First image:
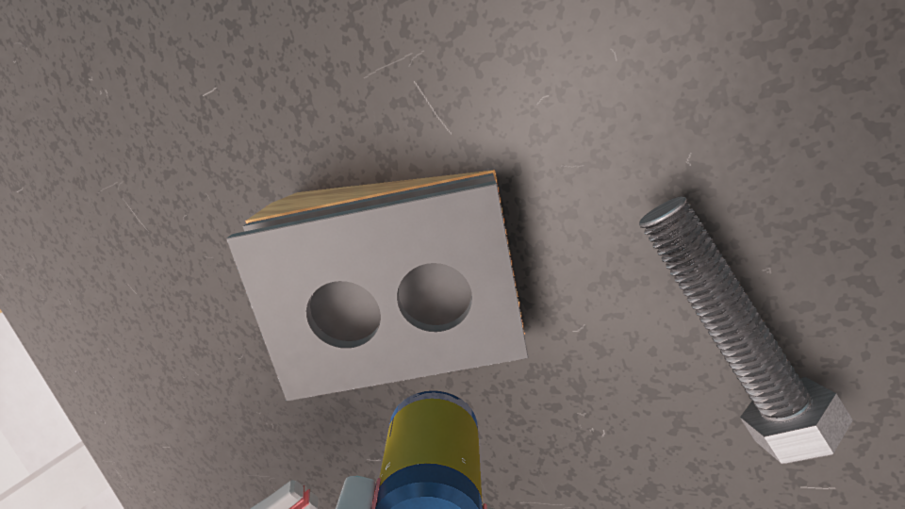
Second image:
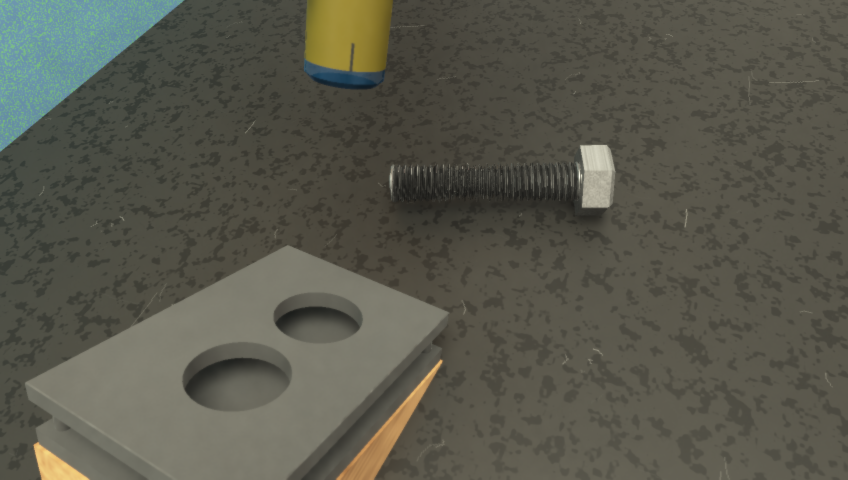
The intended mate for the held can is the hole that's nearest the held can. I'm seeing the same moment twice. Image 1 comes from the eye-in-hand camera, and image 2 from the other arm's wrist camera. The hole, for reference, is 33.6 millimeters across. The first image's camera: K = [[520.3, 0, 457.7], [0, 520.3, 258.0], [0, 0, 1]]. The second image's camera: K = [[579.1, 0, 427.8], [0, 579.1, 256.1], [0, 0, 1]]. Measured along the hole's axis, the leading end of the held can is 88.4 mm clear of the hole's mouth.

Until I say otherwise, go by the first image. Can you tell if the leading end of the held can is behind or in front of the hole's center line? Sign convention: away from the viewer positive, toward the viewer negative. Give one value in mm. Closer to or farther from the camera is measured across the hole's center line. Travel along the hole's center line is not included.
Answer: -1
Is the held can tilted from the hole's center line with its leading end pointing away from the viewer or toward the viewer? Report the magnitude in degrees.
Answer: 0°
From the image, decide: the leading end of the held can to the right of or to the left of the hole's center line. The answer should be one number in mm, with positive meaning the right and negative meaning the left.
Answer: 4
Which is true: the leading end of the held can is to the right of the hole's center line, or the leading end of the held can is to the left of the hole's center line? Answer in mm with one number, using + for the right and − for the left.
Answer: 4
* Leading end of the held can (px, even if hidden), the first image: (434, 423)
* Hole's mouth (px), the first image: (434, 298)
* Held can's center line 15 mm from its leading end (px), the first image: (431, 460)
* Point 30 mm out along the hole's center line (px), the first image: (431, 329)
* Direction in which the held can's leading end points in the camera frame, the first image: [0.00, -0.34, 0.94]
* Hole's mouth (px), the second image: (318, 316)
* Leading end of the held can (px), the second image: (344, 80)
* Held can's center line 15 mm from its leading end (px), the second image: (348, 30)
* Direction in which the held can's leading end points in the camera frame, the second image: [-0.15, 0.87, 0.47]
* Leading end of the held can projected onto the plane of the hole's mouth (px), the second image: (325, 312)
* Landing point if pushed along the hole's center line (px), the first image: (442, 297)
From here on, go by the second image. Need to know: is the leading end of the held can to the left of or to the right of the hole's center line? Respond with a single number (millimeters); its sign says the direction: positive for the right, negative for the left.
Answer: 2
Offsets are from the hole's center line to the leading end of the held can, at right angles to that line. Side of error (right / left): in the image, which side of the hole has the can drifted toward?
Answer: Right
